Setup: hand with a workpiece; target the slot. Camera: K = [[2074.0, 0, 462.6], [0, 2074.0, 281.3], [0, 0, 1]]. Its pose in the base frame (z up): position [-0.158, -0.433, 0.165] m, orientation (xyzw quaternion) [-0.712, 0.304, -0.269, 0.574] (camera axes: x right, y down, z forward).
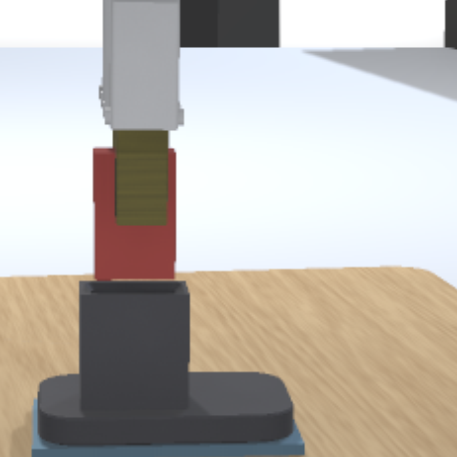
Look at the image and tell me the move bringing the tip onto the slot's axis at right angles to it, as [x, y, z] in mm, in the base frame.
[-0.2, 0.0, 0.0]
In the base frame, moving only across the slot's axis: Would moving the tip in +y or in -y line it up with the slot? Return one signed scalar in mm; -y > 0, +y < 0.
0
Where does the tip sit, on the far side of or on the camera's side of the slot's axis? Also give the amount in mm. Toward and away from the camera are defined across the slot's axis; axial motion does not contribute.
Hard to tell from this view: probably between 4 mm to the camera's side and 8 mm to the far side. I'd look again from closer, or from another side.
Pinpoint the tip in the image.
(134, 276)
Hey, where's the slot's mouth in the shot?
(133, 287)
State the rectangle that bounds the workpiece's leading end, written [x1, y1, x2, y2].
[93, 271, 175, 280]
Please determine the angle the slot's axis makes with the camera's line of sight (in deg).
78
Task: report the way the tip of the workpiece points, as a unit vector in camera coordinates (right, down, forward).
[-0.03, 0.98, 0.20]
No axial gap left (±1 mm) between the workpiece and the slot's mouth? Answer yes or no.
No
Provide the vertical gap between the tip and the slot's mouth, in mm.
3
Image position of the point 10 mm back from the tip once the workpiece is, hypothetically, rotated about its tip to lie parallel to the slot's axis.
(134, 241)
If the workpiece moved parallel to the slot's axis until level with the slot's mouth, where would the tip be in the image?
(134, 287)
